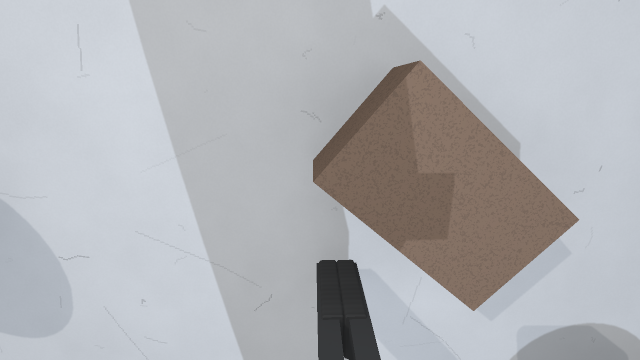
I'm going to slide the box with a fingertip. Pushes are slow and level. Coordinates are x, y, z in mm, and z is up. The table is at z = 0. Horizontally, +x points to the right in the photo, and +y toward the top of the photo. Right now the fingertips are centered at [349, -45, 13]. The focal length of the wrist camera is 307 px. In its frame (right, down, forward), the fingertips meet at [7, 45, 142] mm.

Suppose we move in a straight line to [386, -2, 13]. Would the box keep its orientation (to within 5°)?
Yes.
